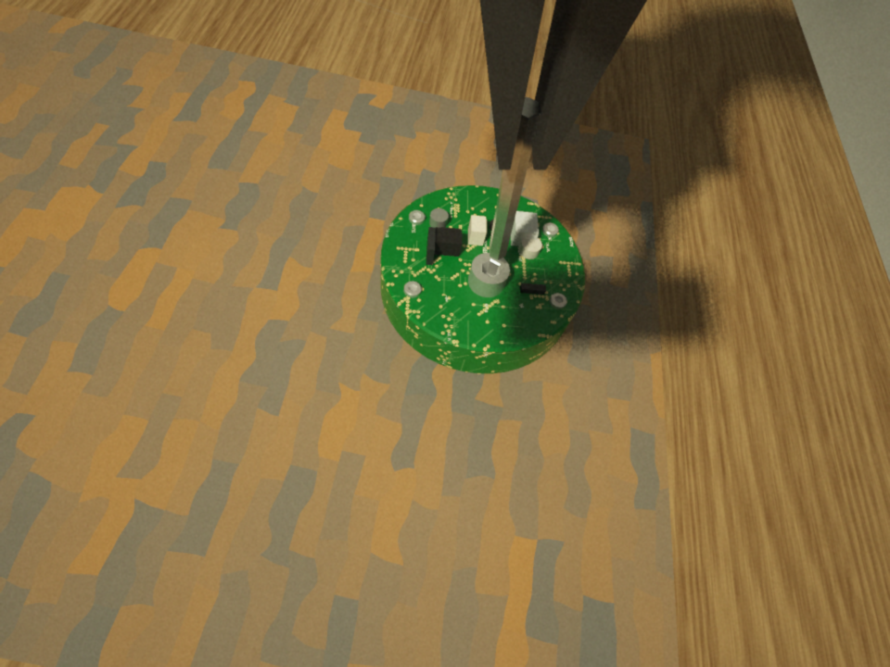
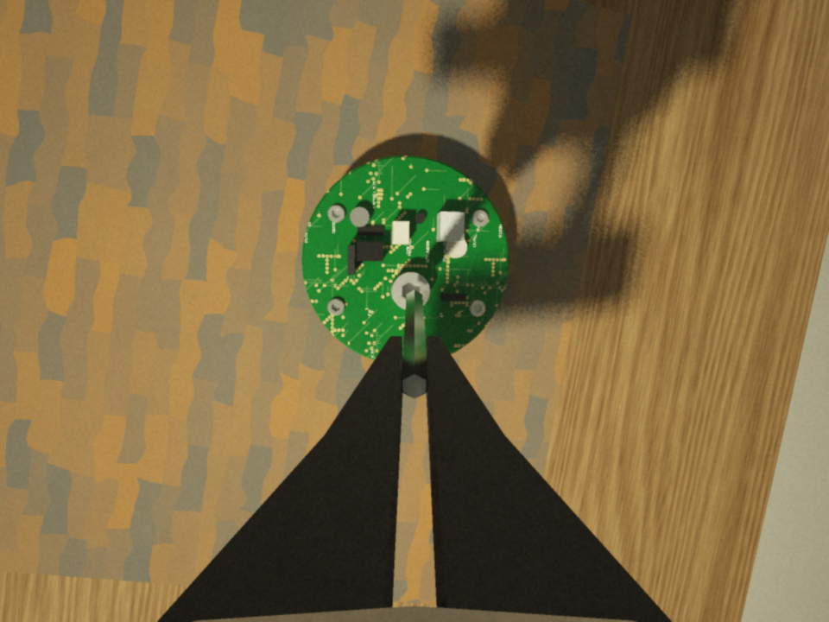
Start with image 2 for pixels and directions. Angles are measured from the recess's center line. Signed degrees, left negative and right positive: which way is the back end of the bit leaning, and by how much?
-6°

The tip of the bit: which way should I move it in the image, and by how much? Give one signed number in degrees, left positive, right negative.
6°

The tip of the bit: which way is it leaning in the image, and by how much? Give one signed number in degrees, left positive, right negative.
-6°

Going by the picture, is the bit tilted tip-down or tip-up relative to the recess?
tip-up

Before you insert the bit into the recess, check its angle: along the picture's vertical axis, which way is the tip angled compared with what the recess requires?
Up

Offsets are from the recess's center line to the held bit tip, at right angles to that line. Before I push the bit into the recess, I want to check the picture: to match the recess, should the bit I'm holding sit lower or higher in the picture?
higher
